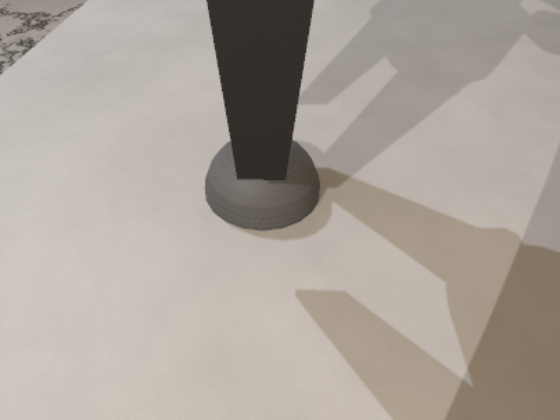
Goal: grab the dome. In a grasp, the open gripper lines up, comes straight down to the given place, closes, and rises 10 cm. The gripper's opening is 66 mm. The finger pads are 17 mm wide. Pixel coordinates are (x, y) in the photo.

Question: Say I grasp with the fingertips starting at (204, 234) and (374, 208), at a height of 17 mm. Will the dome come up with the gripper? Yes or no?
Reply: No
